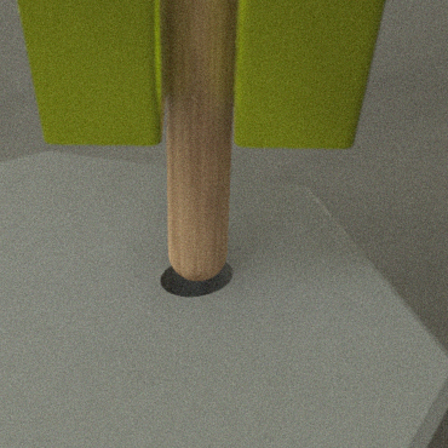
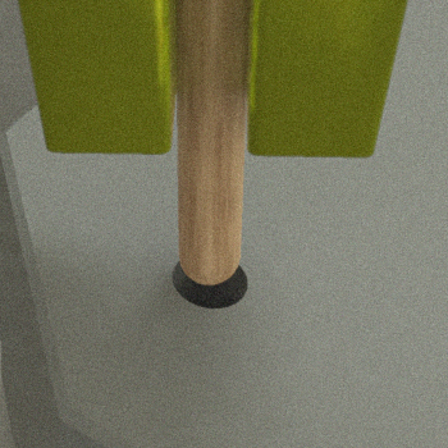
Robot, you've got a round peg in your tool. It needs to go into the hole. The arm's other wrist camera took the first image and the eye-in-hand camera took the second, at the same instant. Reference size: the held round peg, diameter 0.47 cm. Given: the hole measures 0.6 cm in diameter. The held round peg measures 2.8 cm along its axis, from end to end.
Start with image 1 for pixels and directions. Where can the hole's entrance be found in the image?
x=196, y=276
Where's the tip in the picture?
x=197, y=273
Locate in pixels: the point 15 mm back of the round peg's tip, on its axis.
x=199, y=108
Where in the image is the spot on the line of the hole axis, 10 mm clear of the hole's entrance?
x=179, y=163
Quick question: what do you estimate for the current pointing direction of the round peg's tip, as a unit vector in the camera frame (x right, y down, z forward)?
[0.01, 0.71, 0.71]
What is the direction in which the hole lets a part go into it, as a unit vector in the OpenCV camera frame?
[0.14, 0.79, 0.60]
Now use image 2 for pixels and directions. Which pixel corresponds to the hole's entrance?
x=210, y=279
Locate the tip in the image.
x=209, y=277
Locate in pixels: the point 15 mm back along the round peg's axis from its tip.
x=211, y=103
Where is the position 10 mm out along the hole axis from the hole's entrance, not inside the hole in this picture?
x=231, y=182
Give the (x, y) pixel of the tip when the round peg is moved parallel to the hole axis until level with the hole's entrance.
x=208, y=279
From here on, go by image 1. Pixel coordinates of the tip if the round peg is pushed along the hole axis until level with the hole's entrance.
x=197, y=276
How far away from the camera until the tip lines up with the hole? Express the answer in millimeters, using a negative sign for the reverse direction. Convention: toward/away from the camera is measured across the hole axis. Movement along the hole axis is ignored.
0
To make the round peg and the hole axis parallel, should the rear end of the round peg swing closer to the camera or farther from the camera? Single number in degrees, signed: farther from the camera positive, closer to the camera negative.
+8.4
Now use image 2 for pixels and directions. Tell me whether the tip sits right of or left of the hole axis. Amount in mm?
0 mm
